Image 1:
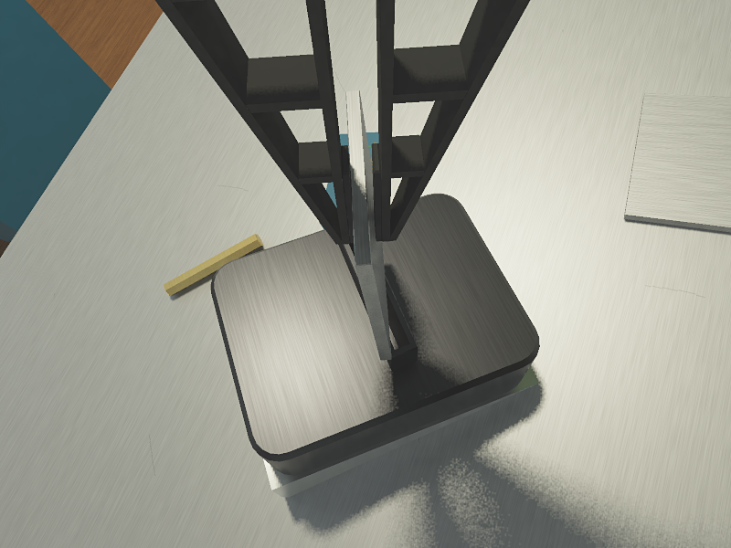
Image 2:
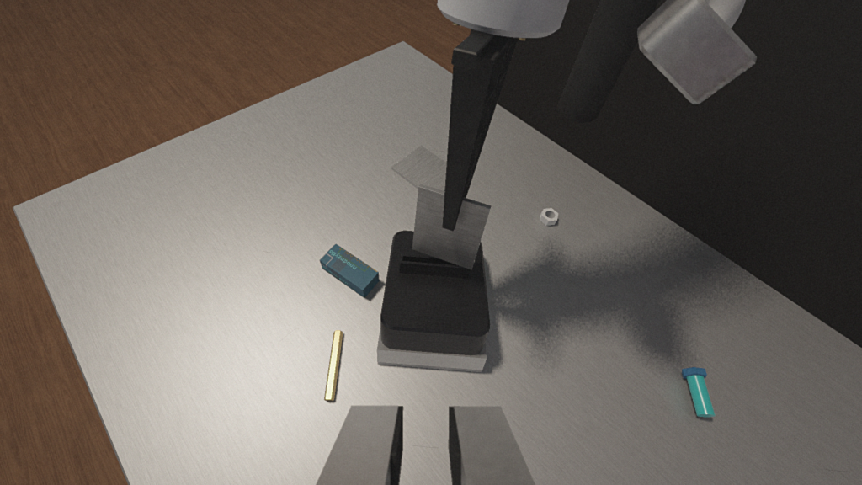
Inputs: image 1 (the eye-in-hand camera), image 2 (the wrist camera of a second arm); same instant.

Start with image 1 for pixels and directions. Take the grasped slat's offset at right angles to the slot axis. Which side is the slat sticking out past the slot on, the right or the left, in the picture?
right

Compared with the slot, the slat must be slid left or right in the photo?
Left

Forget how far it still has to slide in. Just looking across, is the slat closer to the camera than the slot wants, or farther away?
closer

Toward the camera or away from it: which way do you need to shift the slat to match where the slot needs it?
Away

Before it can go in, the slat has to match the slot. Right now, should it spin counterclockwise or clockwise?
counterclockwise

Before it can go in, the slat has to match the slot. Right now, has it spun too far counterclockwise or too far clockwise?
clockwise

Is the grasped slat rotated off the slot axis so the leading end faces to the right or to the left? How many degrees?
Right, 3 deg

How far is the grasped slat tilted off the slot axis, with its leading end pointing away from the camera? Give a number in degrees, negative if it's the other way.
3

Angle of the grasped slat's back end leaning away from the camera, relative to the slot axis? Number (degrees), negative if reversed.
-3

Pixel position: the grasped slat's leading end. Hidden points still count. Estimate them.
[380, 289]

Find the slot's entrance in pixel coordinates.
[373, 282]

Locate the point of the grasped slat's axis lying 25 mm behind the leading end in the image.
[373, 254]

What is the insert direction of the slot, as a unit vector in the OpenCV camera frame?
[0.05, 0.49, 0.87]

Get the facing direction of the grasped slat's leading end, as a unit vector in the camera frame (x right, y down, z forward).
[0.11, 0.45, 0.89]

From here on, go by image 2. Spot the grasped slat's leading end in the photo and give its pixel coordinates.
[442, 258]

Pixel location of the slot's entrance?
[435, 261]

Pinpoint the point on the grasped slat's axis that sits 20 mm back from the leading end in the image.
[445, 241]

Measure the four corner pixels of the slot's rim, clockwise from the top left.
[403, 255], [467, 261], [467, 266], [402, 260]

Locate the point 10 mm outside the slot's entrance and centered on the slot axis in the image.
[436, 252]

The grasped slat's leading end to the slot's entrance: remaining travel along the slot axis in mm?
4 mm

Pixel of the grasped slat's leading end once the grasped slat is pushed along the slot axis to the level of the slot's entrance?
[441, 261]

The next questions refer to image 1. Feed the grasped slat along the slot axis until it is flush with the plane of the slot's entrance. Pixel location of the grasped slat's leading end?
[380, 294]

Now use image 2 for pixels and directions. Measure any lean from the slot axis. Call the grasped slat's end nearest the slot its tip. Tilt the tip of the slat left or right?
Right

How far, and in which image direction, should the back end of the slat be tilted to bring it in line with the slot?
2° to the left
